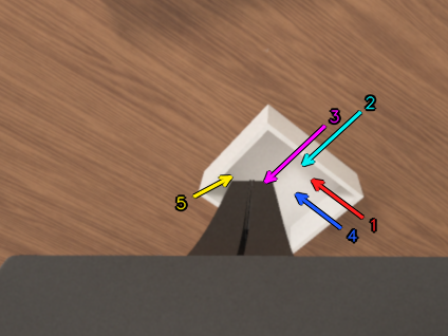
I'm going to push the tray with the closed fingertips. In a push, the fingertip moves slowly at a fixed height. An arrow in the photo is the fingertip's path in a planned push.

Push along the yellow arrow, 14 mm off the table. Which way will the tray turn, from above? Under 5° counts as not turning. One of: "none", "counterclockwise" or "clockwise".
clockwise
